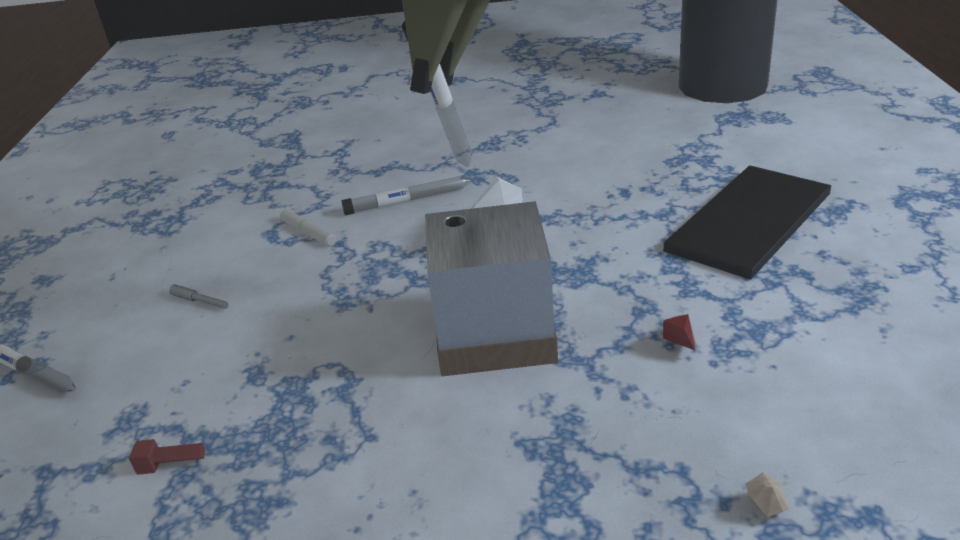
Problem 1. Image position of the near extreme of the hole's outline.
x=455, y=226

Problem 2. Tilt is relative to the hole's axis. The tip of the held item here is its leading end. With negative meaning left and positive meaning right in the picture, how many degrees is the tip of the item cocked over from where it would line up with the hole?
11°

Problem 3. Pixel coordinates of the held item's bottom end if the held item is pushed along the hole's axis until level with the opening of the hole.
x=470, y=194

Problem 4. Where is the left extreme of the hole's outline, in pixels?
x=444, y=222

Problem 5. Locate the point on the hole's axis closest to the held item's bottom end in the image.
x=451, y=191

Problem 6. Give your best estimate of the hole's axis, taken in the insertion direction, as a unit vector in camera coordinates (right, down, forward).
[0.09, 0.82, 0.57]

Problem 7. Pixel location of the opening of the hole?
x=454, y=221

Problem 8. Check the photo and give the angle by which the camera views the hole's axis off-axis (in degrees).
60°

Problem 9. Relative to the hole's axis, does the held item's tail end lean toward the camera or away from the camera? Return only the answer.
Toward

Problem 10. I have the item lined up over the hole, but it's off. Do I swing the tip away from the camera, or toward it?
Toward the camera.

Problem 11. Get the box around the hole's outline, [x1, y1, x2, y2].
[444, 215, 465, 226]

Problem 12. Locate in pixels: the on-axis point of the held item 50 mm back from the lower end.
x=442, y=99

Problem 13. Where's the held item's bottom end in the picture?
x=467, y=165

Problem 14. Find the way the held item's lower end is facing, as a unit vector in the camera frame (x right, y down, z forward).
[0.25, 0.58, 0.78]

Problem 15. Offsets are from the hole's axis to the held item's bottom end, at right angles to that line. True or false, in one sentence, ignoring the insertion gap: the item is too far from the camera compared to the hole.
True, it is too far from the camera.

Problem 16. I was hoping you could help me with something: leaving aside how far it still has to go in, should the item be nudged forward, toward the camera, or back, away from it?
forward
